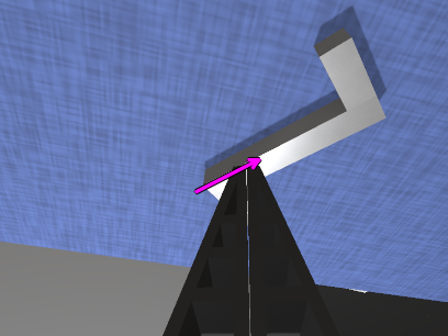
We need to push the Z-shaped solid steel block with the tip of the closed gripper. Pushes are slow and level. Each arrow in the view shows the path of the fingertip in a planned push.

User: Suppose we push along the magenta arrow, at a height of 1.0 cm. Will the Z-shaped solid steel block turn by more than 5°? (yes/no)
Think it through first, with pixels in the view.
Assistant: The push goes from (196, 191) to (258, 159).
In the view, it goes mostly right.
The center of mass is at (284, 147).
The push's line passes through the center of mass.
Pushing right, through the center of mass, slides it with almost no turn.
Answer: no
